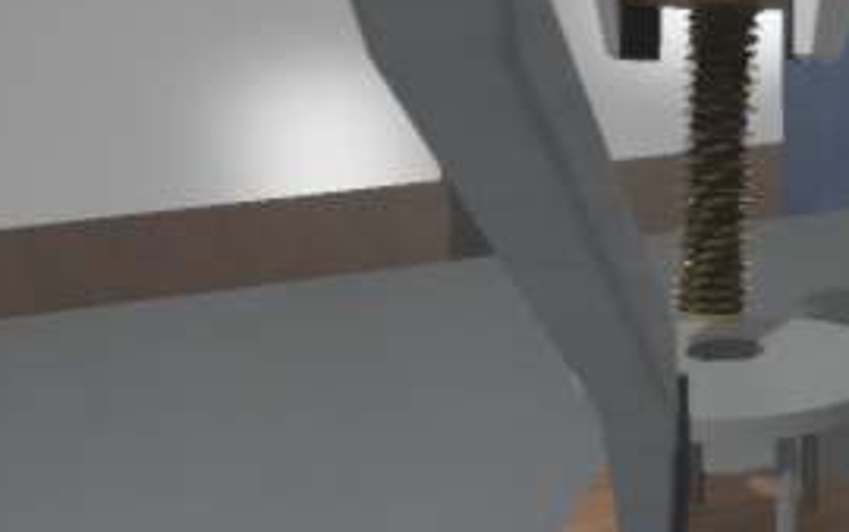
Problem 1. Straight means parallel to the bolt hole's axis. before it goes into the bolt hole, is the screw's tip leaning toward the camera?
yes
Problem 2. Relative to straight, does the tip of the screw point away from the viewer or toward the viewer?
toward
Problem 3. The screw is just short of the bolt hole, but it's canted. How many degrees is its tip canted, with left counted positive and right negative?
+5°
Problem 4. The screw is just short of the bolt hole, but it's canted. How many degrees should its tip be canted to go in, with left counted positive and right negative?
-5°
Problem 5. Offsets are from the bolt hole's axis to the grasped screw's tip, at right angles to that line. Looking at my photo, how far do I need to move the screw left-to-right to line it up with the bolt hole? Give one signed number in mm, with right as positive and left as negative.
+3.8 mm
